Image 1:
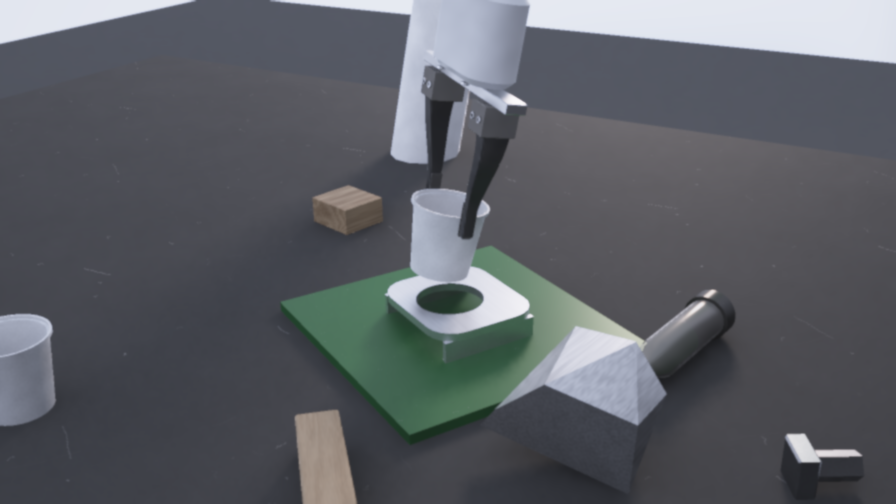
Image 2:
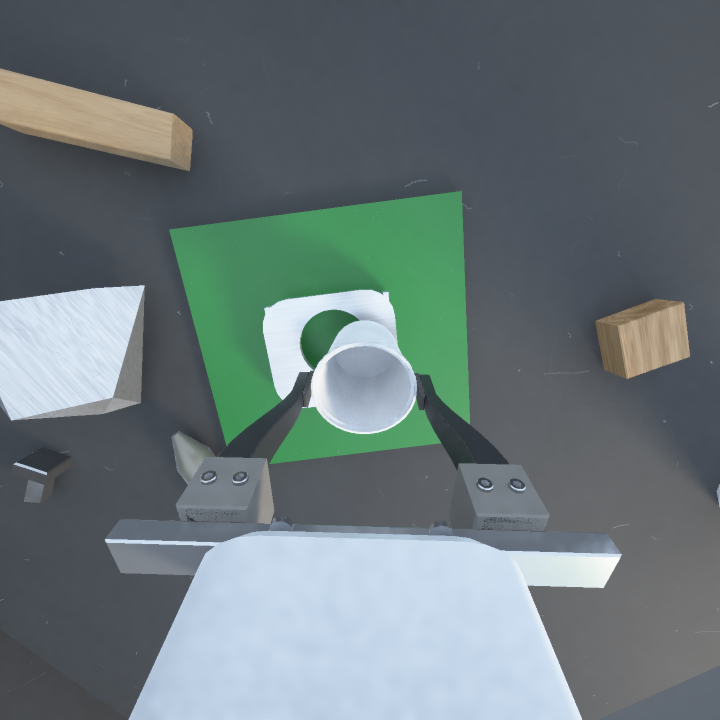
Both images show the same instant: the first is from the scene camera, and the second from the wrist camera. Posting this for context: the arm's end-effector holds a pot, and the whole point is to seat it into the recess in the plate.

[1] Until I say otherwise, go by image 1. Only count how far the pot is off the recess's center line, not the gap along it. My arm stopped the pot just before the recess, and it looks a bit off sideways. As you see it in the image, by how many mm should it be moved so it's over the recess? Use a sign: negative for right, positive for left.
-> -6.0 mm
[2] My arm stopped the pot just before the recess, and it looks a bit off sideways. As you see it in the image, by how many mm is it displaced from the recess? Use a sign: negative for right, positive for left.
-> +6.0 mm
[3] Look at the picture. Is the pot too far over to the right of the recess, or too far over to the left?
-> left
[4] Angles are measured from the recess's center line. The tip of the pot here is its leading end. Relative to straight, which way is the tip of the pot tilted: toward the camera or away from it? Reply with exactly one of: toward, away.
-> toward
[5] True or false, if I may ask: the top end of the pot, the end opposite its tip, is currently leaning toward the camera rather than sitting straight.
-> False
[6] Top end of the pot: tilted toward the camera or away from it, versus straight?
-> Away
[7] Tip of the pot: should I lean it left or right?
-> Right.
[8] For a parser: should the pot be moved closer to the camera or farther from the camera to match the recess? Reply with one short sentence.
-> It should be moved closer to the camera.
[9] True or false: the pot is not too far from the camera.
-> False
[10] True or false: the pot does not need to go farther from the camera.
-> True
